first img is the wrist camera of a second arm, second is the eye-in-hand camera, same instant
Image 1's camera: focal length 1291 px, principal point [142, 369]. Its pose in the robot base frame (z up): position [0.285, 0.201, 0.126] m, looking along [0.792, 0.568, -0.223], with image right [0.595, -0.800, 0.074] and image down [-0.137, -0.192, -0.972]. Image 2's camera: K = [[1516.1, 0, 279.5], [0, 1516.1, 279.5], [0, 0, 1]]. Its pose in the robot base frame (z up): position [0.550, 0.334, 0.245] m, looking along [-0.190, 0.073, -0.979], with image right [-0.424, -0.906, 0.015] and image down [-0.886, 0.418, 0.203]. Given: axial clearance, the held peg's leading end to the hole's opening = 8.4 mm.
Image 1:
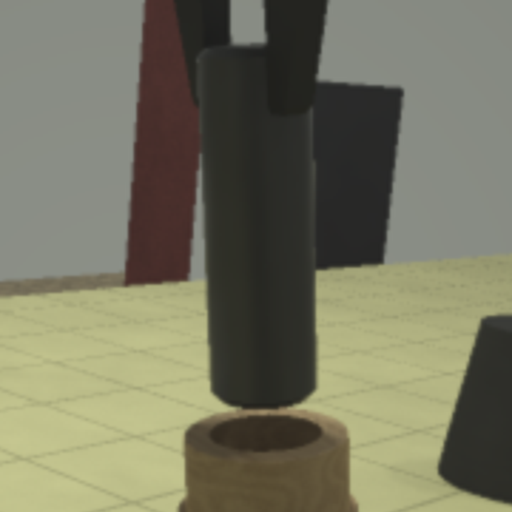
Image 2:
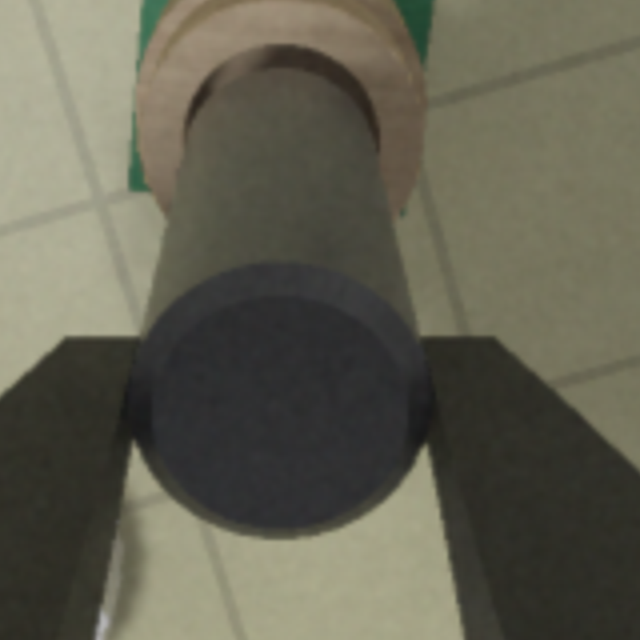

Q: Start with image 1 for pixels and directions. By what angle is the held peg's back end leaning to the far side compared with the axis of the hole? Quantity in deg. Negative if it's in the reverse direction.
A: 0.1

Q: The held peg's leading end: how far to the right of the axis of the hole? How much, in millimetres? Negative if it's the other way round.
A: -0.2

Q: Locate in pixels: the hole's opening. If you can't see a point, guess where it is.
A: [265, 432]

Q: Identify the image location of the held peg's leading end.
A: [263, 396]

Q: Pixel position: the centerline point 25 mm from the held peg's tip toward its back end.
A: [260, 286]

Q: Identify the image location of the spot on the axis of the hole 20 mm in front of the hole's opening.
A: [262, 346]

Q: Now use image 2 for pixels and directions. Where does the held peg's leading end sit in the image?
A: [279, 159]

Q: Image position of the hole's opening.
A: [281, 141]

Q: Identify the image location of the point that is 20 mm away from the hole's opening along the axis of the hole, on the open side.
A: [281, 184]

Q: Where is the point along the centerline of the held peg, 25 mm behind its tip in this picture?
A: [279, 219]

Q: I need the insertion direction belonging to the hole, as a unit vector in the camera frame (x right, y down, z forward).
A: [0.00, -0.34, 0.94]

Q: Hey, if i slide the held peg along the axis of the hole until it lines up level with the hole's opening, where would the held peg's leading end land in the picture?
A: [279, 142]

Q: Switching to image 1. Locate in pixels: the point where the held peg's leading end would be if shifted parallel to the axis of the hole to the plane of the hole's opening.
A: [264, 432]

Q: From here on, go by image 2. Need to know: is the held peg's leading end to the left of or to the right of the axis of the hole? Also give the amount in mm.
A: 0.2 mm left
